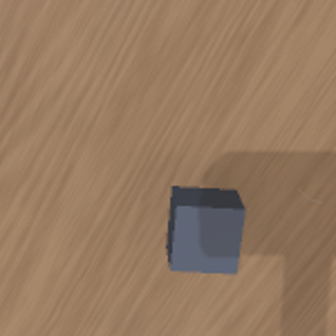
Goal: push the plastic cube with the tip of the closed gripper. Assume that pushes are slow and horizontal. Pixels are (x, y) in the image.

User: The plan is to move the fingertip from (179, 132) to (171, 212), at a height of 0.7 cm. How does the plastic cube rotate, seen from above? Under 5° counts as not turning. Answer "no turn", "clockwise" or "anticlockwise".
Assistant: anticlockwise
